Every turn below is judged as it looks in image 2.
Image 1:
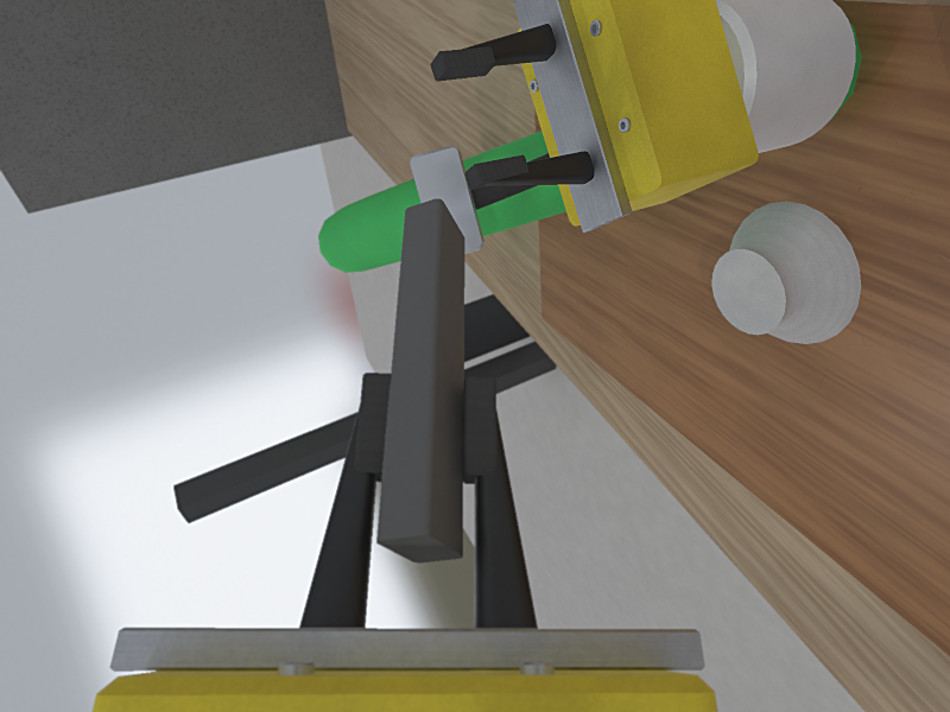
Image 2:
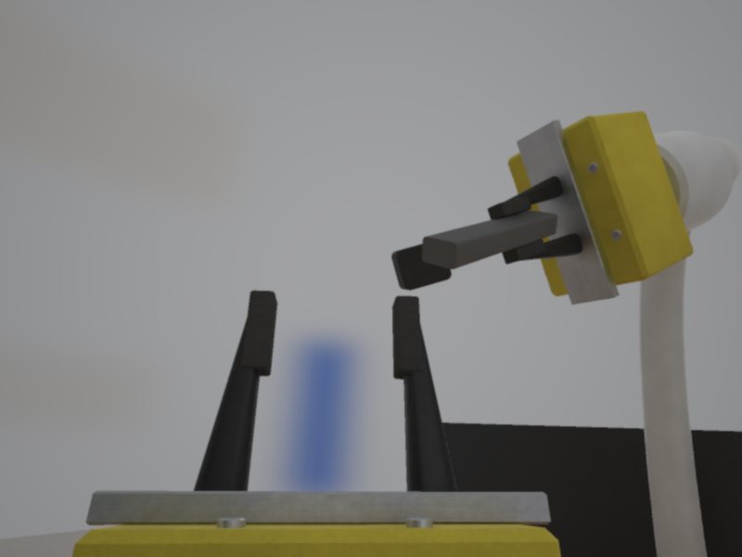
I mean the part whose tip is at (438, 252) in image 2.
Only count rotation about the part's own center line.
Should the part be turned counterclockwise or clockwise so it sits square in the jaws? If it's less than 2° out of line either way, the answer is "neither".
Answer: counterclockwise

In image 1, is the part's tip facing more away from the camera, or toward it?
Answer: away
